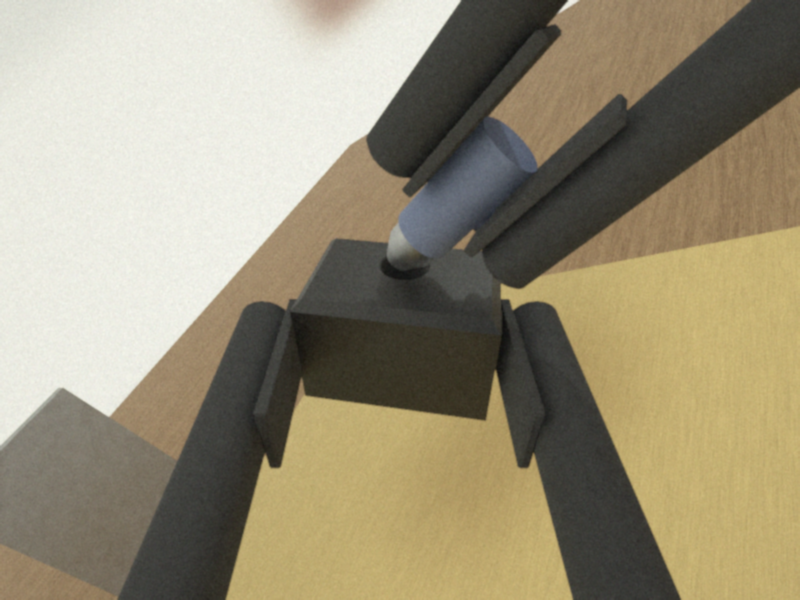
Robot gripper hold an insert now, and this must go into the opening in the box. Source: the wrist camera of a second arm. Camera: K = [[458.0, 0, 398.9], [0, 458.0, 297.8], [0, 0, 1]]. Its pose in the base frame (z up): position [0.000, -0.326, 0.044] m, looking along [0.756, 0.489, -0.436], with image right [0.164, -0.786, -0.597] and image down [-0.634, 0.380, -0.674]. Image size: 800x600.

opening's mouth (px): [404, 265]
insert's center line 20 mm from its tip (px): [453, 203]
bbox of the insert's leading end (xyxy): [386, 249, 408, 270]
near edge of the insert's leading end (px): [396, 268]
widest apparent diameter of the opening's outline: 49 px
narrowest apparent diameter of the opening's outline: 26 px
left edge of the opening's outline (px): [380, 265]
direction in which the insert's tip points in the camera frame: [-0.57, 0.52, 0.64]
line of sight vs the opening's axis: 57.2 degrees
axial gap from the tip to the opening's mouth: 3 mm
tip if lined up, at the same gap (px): [404, 255]
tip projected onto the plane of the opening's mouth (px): [397, 270]
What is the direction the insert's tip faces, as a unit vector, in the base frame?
[0.06, 0.95, -0.29]
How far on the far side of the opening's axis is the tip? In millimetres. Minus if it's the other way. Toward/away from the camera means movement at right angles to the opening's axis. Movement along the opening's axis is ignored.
-2
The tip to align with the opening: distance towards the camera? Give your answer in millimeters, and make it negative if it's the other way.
-2
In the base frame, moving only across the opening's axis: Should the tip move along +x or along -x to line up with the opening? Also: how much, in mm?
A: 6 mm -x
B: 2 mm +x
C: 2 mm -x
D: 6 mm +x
B
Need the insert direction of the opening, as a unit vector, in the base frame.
[-0.05, 0.60, -0.80]
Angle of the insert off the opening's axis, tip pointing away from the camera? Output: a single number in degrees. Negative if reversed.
13.5
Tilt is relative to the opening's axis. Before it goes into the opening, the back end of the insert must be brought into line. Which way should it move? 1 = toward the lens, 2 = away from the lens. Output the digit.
2
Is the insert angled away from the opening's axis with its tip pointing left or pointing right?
left
